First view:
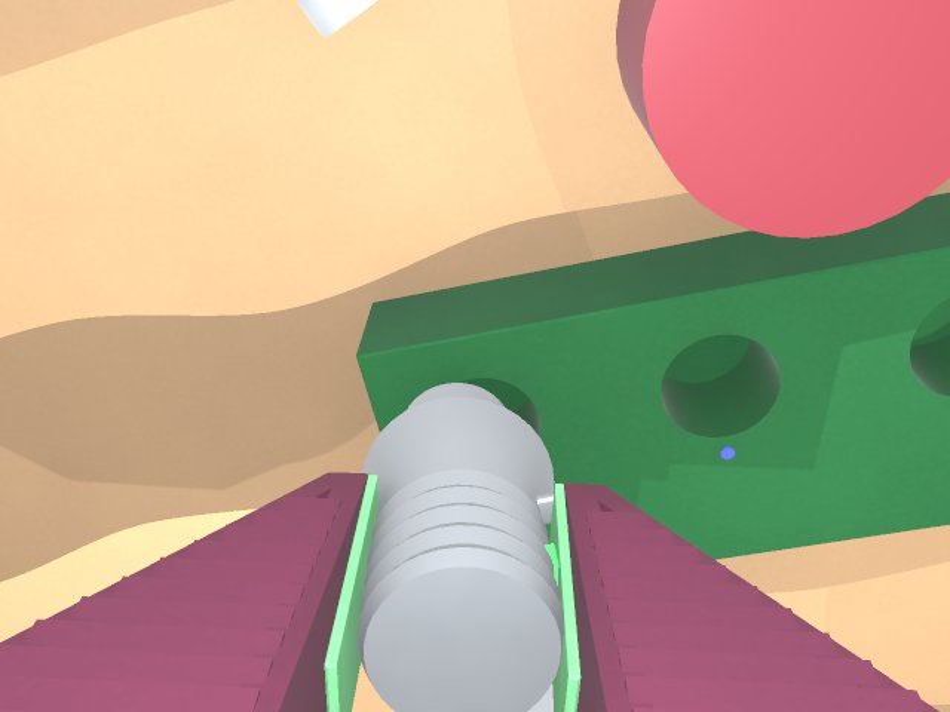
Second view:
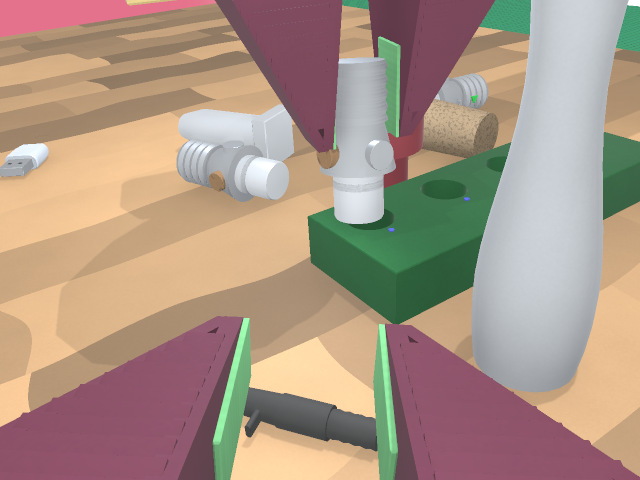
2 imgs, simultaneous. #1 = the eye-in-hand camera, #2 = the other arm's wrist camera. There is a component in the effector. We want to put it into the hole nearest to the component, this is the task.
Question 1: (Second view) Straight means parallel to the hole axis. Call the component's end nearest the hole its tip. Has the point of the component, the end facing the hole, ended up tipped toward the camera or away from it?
Toward the camera

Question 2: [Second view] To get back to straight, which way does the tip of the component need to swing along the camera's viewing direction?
Away from the camera

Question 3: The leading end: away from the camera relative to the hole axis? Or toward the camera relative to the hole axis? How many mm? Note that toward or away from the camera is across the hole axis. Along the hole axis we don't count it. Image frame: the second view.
Toward, 1.6 mm

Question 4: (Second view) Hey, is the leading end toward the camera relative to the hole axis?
Yes

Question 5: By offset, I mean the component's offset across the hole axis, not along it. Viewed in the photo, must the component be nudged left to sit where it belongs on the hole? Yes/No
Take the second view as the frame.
No

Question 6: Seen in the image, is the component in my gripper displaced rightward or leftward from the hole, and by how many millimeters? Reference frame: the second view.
Leftward, 3.6 mm
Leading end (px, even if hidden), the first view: (456, 433)
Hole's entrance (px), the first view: (483, 428)
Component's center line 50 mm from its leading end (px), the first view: (462, 649)
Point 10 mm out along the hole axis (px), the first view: (482, 466)
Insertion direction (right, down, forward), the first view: [0.03, -0.45, 0.89]
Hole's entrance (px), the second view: (369, 218)
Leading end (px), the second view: (359, 215)
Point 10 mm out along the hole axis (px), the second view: (369, 191)
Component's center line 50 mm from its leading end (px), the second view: (354, 62)
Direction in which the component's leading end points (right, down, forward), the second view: [0.05, 0.93, 0.37]
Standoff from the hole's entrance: 1.8 mm
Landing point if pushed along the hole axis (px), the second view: (359, 220)
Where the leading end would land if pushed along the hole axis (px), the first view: (456, 427)

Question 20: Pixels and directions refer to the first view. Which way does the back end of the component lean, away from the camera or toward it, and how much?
Toward the camera, 8 degrees.
